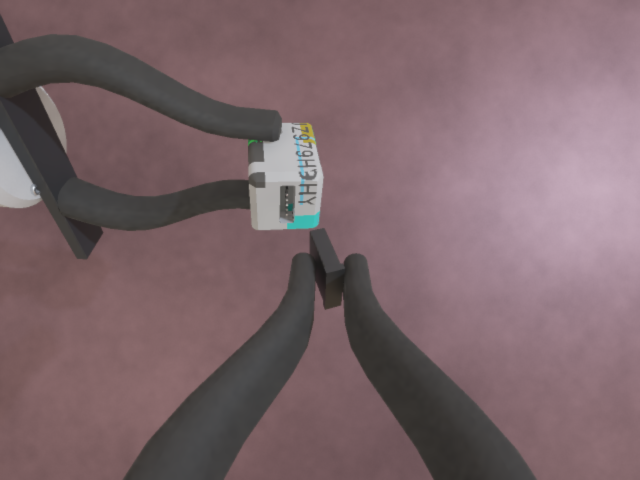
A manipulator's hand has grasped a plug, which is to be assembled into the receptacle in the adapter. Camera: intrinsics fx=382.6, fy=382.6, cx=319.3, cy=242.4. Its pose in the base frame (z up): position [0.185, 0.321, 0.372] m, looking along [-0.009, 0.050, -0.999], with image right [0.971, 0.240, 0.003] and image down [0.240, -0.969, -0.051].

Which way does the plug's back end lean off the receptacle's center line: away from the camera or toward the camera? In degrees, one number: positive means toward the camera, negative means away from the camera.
-3

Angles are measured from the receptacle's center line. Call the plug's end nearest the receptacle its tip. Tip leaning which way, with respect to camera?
Toward the camera.

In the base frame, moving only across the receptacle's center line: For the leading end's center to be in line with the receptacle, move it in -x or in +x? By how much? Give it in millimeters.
6.7 mm -x

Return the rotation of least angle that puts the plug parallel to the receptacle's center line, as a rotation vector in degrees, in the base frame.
[0, -7, -8]

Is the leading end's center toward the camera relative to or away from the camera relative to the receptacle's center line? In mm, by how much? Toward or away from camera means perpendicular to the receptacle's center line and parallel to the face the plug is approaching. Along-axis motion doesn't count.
3.3 mm toward

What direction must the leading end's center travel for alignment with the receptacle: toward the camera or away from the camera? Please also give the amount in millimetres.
3.3 mm away

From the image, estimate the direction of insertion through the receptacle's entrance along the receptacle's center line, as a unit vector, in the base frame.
[-0.31, 0.71, -0.63]

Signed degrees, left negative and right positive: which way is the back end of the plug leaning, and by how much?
+10°

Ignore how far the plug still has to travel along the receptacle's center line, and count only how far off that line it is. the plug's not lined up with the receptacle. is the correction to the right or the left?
to the left

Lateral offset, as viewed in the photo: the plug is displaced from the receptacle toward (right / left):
Right

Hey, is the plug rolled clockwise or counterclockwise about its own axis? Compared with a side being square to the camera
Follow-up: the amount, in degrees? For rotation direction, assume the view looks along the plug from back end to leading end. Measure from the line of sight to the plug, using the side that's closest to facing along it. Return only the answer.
14° clockwise
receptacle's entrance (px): [287, 205]
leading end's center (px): [316, 247]
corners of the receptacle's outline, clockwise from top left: [279, 185], [295, 185], [294, 222], [279, 223]
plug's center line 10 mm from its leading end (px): [326, 271]
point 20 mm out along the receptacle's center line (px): [291, 244]
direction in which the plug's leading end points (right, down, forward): [-0.31, -0.72, 0.62]
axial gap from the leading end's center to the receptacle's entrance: 26.1 mm
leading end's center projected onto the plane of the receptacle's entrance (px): [307, 195]
